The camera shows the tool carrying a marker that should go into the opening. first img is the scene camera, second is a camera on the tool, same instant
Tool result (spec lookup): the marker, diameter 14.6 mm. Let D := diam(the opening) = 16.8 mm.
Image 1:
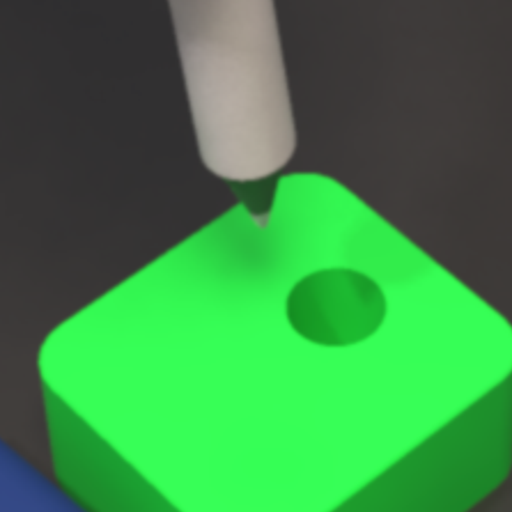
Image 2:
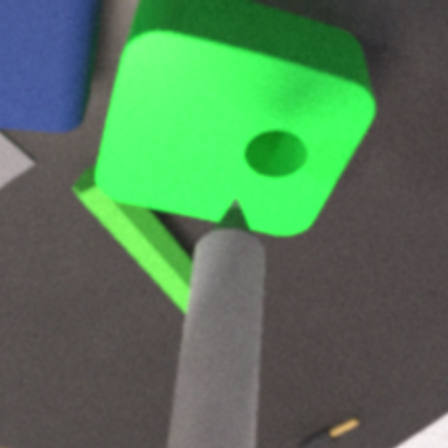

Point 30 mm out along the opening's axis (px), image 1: (333, 186)
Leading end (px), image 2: (236, 200)
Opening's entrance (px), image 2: (275, 154)
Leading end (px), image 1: (263, 224)
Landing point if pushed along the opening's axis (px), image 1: (268, 332)
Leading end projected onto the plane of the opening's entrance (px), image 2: (237, 133)

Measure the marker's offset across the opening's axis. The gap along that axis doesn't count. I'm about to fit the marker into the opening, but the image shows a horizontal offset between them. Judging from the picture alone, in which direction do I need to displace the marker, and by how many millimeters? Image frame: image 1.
Right, 11 mm.

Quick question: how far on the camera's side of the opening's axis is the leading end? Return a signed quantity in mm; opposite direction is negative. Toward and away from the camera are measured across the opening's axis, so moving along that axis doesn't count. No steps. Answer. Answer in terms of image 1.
5
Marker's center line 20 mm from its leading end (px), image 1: (247, 139)
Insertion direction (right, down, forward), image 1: [0.00, 0.70, 0.71]
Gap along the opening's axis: 27 mm

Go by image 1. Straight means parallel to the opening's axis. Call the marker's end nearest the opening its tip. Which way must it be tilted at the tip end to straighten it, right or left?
left

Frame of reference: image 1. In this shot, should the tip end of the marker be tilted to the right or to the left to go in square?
It should be tilted to the left.
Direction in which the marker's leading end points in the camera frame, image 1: [0.09, 0.70, 0.71]
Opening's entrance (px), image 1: (336, 306)
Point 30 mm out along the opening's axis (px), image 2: (279, 231)
